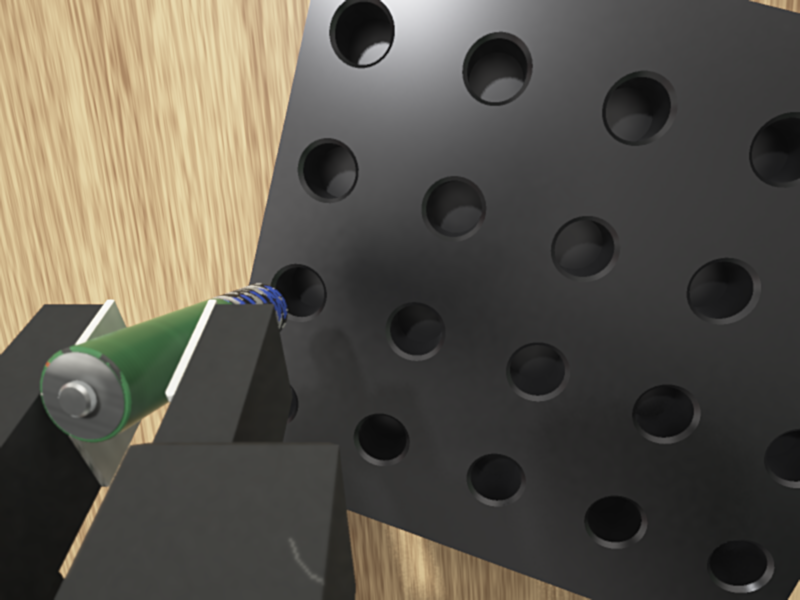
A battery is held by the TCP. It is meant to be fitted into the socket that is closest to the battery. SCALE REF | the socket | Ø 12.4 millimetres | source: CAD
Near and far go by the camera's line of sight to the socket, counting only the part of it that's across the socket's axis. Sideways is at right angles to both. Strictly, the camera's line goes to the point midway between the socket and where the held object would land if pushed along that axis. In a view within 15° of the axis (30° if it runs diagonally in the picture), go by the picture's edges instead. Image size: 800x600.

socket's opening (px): [298, 293]
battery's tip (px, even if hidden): [261, 310]
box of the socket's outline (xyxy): [273, 267, 322, 318]
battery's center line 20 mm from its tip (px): [205, 337]
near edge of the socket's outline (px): [319, 281]
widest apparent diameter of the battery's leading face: 54 px
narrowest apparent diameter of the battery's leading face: 49 px
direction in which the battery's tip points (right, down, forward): [0.16, -0.18, 0.97]
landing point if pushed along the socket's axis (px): [309, 284]
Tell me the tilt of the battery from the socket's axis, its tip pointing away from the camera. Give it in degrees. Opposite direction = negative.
+1
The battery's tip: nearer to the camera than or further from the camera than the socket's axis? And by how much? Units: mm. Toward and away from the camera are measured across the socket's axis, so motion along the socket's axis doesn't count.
3.7 mm nearer
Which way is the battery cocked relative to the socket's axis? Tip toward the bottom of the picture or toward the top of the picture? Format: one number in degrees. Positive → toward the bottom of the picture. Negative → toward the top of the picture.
+2
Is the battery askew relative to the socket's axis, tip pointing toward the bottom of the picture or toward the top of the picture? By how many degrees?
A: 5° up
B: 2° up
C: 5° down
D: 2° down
D
